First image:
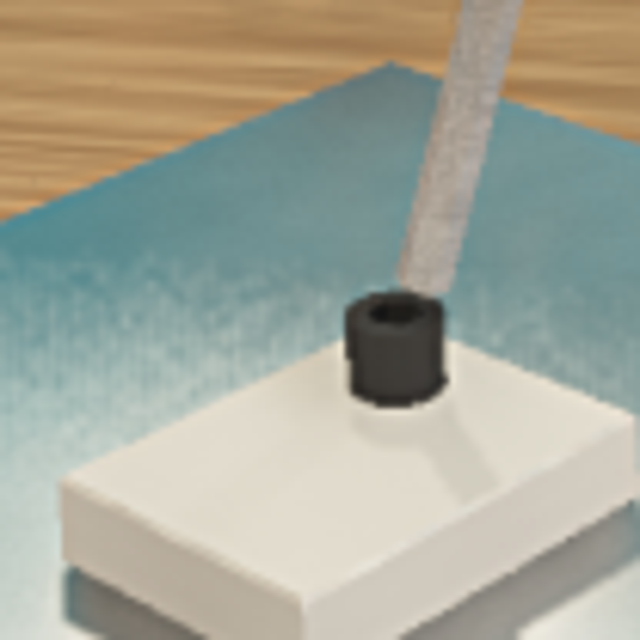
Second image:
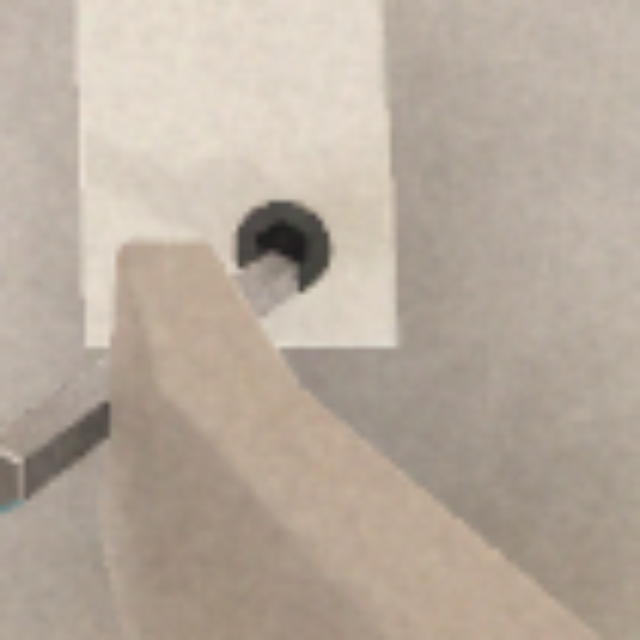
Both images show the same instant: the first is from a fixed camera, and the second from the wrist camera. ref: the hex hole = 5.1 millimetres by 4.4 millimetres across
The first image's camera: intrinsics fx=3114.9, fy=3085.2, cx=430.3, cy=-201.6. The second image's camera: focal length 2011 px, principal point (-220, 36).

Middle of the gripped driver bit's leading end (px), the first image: (421, 285)
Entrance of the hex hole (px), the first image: (394, 312)
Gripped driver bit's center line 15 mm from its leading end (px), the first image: (460, 131)
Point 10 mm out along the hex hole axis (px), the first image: (390, 205)
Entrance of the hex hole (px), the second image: (282, 247)
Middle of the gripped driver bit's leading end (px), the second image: (274, 277)
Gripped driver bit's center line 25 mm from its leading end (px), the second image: (201, 329)
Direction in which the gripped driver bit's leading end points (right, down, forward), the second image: [0.45, -0.06, 0.89]
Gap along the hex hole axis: 1.9 mm
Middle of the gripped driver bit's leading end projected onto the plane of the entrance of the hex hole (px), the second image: (274, 276)
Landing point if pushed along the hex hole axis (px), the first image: (422, 305)
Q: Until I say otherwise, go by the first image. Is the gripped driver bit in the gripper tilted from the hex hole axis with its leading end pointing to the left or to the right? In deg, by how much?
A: Left, 14°
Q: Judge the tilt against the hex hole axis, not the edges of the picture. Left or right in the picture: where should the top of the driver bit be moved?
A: Left
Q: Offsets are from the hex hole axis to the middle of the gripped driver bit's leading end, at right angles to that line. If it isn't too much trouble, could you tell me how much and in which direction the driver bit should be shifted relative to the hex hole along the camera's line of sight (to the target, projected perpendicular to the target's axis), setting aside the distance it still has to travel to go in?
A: 1.3 mm toward the camera
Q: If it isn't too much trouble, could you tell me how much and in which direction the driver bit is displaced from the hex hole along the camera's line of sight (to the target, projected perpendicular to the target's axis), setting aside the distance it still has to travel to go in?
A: 1.3 mm away from the camera
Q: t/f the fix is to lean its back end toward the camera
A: false
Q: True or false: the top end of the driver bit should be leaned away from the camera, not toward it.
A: True
